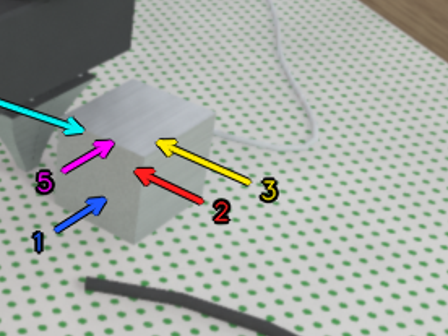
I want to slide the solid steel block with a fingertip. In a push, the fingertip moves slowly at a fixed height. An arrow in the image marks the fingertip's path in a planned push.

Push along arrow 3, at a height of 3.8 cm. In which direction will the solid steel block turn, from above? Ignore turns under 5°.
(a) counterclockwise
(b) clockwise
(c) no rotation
c
